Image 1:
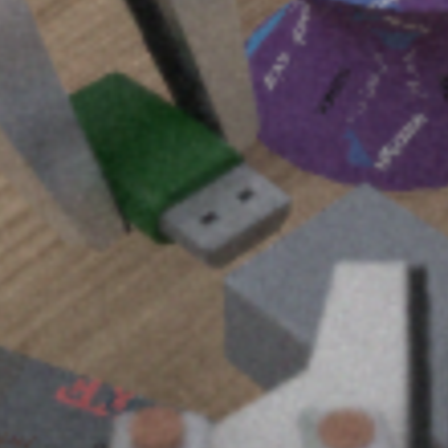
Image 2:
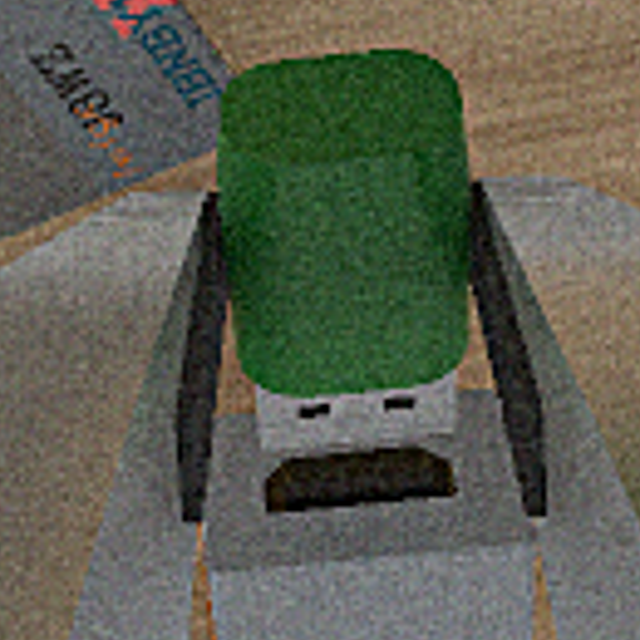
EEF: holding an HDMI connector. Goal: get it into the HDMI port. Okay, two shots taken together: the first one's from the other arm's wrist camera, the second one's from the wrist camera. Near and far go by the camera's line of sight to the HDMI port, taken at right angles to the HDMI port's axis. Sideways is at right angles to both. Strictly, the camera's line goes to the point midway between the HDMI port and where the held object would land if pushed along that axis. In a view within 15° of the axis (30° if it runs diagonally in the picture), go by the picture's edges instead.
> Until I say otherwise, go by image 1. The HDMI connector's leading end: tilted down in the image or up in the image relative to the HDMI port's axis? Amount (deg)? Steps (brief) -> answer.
Leading end at [251, 237]
30 mm back along its center line: [96, 120]
If it were straight, that would be at [95, 122]
The difference has a component of 2.4 px up in the image
At about 7.51 px/mm, that's 2.4 / 7.51 = 0.3 mm
Its rear end leans asin(0.3 / 30) = 1° that way, so its leading end points down in the image
Final answer: down, 1°

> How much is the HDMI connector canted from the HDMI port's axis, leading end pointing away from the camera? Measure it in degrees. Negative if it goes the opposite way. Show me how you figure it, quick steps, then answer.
Leading end at [251, 237]
30 mm back along its center line: [96, 120]
If it were straight, that would be at [95, 122]
The difference has a component of 0.1 px toward the camera
At about 4.62 px/mm, that's 0.1 / 4.62 = 0.0 mm
Its rear end leans asin(0.0 / 30) = 0° that way
Final answer: 0

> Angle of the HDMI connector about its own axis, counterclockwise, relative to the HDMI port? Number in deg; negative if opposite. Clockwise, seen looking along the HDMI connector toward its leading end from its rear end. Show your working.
Across its leading end, its midline runs from [209, 265] to [292, 210]
Matched to the HDMI port, that would run from [209, 265] to [292, 210]
So it's rolled about 0°
Final answer: 0
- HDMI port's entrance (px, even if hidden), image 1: [294, 269]
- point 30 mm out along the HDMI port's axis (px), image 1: [131, 150]
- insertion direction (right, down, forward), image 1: [0.74, 0.43, -0.52]
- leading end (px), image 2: [353, 417]
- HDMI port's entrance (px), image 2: [357, 478]
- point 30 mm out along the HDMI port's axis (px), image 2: [340, 205]
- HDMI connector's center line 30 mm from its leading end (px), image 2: [340, 128]
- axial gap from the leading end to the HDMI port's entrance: 7.5 mm
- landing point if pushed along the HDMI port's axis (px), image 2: [357, 479]
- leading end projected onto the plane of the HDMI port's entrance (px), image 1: [294, 269]
